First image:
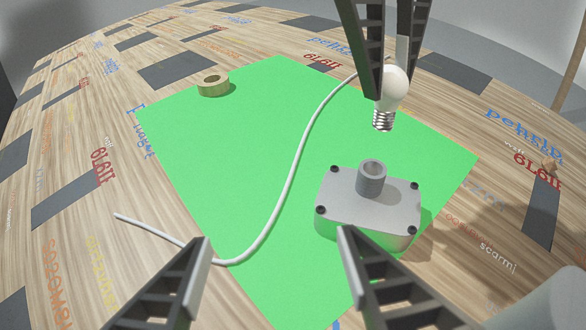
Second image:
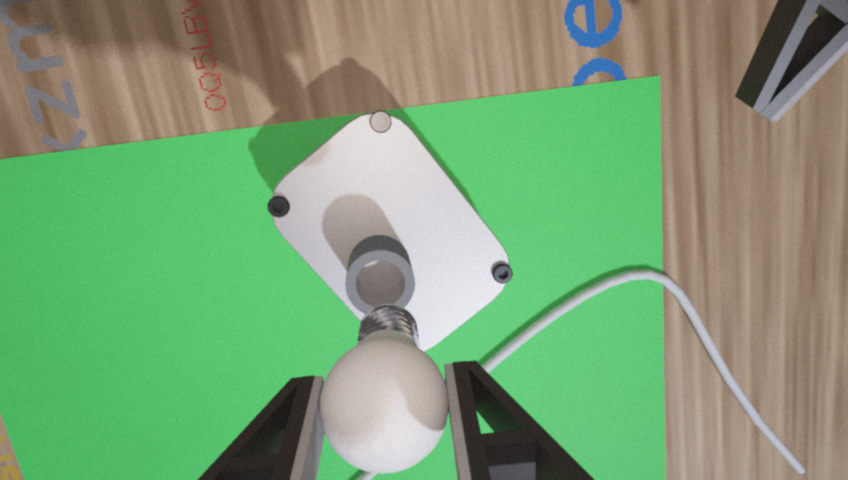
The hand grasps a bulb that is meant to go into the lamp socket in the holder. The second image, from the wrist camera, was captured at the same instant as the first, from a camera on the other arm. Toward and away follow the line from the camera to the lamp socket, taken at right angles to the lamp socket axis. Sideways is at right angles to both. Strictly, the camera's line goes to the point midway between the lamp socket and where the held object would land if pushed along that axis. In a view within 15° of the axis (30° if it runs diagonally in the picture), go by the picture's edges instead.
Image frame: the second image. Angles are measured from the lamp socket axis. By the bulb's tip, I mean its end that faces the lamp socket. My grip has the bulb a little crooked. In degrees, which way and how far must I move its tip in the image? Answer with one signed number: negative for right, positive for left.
4°
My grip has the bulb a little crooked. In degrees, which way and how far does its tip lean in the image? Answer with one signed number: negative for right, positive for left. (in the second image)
-4°
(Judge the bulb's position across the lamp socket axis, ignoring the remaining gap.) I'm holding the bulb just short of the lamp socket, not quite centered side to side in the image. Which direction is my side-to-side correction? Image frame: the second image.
Leftward.
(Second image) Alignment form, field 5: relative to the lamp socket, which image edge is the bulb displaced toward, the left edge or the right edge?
Right edge
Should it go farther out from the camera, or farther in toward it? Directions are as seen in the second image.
Farther out from the camera, 1 mm.
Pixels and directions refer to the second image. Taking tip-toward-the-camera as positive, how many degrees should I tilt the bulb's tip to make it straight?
-4 degrees
